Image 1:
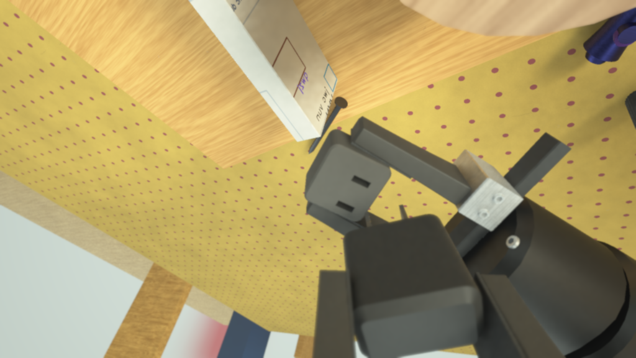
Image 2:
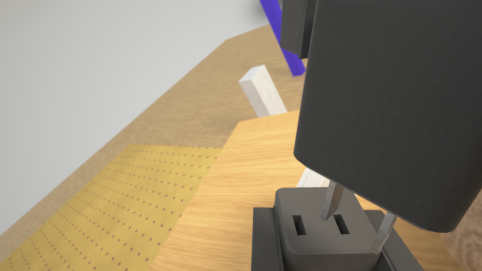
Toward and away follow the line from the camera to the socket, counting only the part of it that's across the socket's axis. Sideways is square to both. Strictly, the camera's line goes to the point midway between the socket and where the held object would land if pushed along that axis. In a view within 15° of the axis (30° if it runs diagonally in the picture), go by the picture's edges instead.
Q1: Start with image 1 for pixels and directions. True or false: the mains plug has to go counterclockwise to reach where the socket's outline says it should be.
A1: True.
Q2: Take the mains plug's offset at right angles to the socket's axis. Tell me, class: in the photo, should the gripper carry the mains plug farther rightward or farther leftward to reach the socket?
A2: It should carry it farther leftward.
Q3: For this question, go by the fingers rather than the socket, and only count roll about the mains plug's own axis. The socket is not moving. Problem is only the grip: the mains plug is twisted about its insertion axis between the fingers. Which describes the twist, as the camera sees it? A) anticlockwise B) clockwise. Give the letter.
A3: A
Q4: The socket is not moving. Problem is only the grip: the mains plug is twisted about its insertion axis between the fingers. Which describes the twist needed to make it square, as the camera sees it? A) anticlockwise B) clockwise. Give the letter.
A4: B
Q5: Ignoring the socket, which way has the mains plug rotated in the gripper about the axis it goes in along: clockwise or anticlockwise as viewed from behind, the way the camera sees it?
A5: anticlockwise
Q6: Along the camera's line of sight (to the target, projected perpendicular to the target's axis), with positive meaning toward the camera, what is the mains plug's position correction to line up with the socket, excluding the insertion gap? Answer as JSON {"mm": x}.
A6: {"mm": 4.9}
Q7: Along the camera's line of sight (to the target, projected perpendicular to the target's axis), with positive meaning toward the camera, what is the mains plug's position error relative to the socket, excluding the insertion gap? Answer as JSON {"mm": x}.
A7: {"mm": -4.9}
